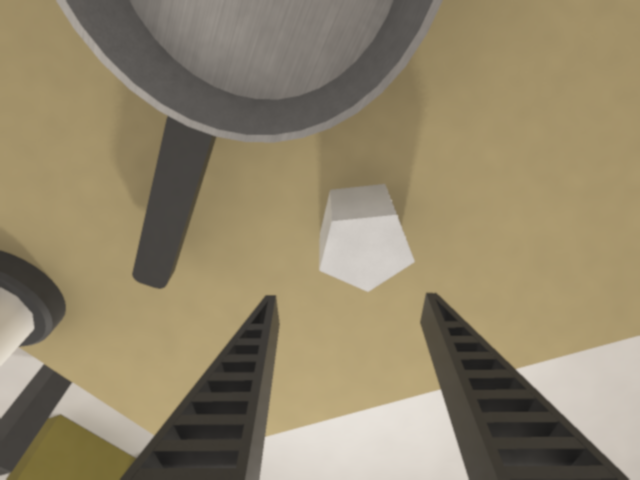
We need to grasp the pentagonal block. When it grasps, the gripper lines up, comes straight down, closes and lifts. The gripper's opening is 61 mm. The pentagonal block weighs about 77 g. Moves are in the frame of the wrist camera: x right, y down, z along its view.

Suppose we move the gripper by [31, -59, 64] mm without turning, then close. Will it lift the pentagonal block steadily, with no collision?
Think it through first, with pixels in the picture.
Open fingertips: [340, 191] and [440, 189]
Their height above the table: 11 mm
Way in: a finger hits the pentagonal block at [335, 220].
Answer: No.

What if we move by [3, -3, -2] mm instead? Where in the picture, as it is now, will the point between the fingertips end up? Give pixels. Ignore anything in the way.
[356, 303]

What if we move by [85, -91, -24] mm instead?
[597, 64]
